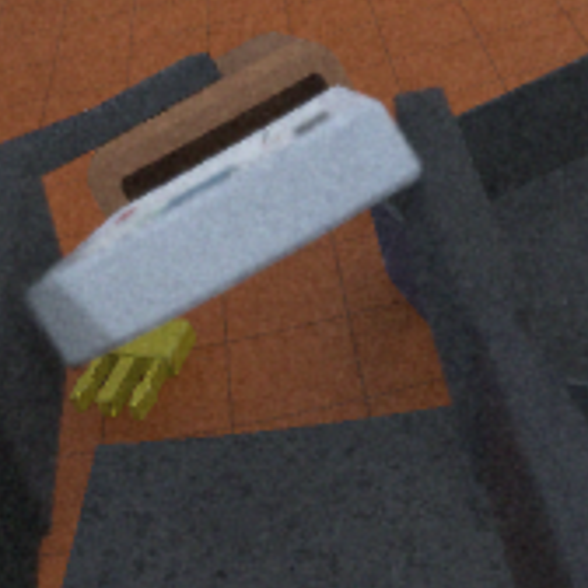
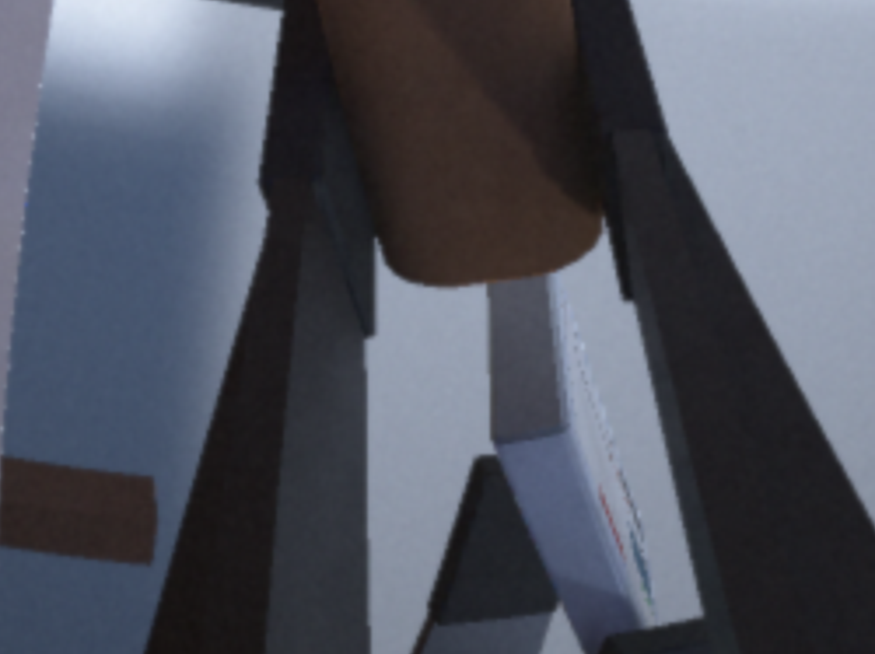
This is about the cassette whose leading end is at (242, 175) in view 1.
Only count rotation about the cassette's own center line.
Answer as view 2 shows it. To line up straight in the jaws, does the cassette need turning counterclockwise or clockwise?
counterclockwise
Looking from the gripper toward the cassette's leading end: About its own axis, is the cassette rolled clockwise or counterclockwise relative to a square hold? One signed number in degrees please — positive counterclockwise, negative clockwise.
+22
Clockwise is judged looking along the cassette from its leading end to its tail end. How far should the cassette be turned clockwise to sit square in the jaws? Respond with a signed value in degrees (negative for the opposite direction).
-22
